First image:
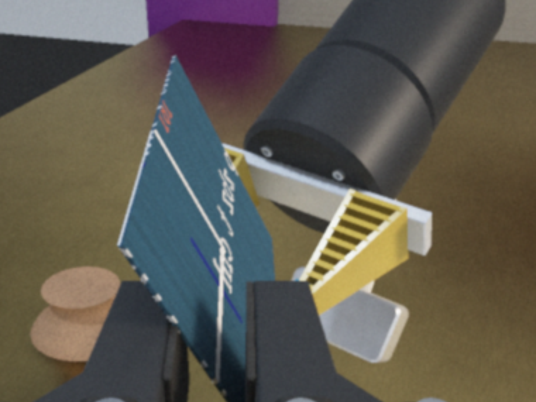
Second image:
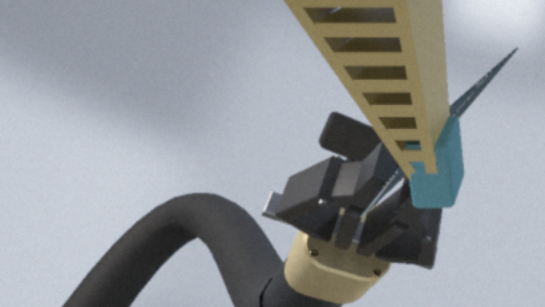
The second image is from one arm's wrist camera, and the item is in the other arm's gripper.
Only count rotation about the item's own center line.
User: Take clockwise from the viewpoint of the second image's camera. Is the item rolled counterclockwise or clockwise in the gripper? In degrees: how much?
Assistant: 26° clockwise
